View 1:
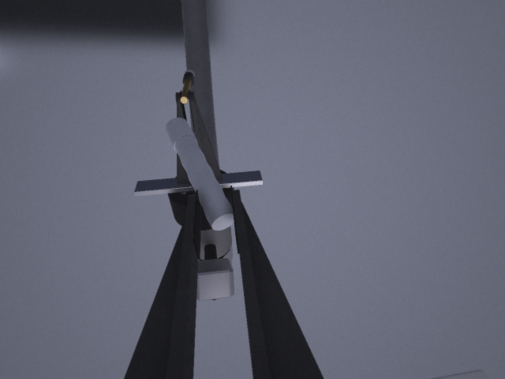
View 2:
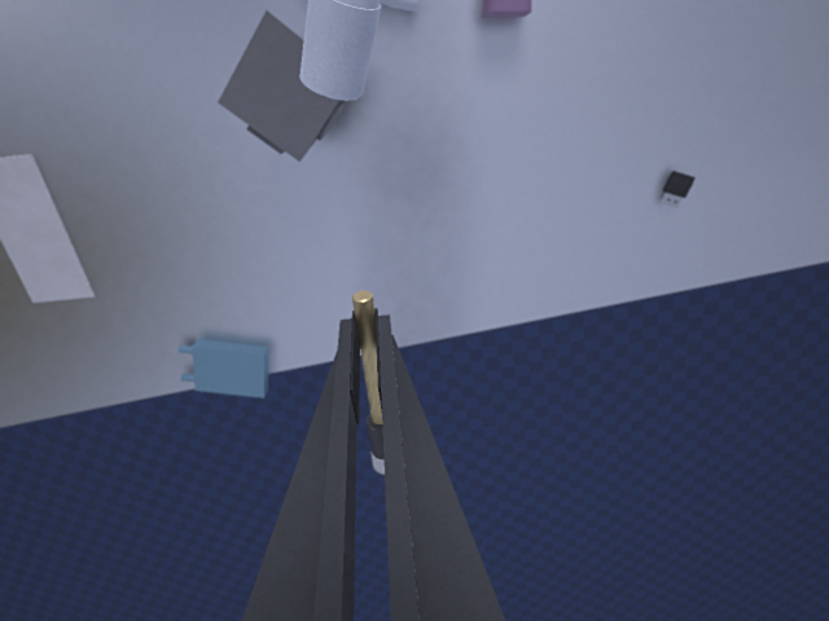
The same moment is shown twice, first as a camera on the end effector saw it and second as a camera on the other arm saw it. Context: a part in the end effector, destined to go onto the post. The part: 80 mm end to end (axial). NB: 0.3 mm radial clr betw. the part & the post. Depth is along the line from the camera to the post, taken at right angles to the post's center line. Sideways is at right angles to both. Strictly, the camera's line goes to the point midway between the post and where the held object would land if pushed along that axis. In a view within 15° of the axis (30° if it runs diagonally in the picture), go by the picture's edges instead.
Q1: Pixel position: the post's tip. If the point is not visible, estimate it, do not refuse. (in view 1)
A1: (184, 100)
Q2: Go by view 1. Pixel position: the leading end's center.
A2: (177, 127)
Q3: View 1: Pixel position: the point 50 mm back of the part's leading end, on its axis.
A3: (203, 180)
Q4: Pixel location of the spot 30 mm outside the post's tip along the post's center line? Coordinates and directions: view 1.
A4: (181, 114)
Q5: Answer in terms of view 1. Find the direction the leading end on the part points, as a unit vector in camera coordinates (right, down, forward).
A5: [-0.45, -0.70, 0.55]
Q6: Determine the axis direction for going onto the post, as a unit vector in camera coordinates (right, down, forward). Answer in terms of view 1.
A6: [-0.14, -0.58, 0.80]
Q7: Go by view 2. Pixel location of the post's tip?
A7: (362, 295)
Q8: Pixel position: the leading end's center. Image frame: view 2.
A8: (331, 85)
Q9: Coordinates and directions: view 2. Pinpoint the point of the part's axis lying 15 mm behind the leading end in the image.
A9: (343, 15)
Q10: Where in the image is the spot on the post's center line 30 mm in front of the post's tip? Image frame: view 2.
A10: (348, 200)
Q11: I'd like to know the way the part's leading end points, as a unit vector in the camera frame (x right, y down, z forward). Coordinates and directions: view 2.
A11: [-0.30, 0.66, 0.69]
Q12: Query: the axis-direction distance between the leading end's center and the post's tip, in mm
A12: 58 mm
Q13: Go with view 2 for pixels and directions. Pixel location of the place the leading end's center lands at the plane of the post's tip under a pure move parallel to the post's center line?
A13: (362, 292)
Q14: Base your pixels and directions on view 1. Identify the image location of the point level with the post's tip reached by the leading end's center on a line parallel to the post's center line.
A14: (183, 98)
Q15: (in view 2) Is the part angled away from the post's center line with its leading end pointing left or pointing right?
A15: Left
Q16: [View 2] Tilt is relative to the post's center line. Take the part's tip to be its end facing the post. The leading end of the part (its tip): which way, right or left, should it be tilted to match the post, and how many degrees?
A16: Right, 18°
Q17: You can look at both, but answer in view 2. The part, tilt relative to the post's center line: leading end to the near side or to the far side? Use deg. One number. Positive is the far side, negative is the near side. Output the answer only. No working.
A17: +17
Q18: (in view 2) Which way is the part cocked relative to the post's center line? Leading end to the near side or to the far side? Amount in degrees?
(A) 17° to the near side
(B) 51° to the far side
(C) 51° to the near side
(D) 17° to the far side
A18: D
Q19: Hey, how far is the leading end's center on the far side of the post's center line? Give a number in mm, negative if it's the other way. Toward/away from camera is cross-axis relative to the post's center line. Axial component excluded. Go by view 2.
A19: +2
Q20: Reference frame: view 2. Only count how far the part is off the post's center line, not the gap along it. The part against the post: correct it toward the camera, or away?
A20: toward the camera
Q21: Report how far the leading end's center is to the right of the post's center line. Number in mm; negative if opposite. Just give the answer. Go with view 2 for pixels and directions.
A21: 0
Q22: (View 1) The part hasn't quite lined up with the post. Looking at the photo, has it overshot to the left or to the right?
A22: It has overshot to the left.
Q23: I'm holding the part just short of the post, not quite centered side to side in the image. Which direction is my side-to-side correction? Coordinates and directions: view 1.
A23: Rightward.
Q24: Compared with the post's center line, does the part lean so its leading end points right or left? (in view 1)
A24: Left
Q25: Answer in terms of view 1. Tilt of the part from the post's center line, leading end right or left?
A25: Left
